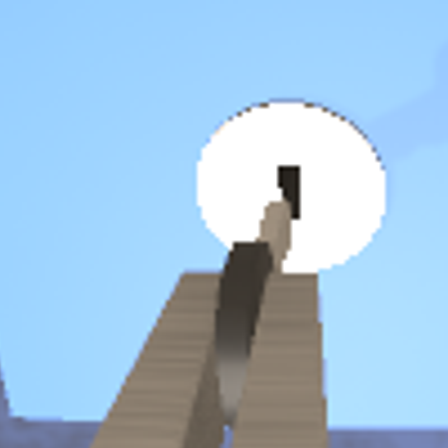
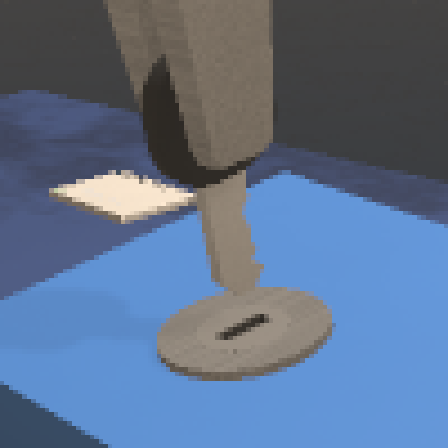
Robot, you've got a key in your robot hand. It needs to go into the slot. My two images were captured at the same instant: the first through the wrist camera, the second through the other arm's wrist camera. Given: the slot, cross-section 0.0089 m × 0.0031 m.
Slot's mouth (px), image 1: (290, 191)
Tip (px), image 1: (281, 217)
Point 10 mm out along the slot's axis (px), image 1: (282, 226)
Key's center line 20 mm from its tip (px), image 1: (260, 293)
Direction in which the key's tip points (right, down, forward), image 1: [0.01, -0.30, 0.95]
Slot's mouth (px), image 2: (243, 327)
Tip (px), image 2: (243, 290)
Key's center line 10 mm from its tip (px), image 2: (231, 230)
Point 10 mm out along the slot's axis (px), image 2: (232, 268)
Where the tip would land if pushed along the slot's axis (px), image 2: (249, 326)
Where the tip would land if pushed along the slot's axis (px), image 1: (286, 196)
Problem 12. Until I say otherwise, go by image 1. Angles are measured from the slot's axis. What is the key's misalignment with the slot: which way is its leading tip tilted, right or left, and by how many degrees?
Right, 2 degrees
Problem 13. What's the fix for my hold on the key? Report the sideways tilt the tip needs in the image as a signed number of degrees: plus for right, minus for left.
-2°
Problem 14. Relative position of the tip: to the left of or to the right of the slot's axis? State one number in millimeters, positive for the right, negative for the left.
-0.4
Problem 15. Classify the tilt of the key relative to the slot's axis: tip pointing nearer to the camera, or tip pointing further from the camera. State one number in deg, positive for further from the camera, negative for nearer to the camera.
1
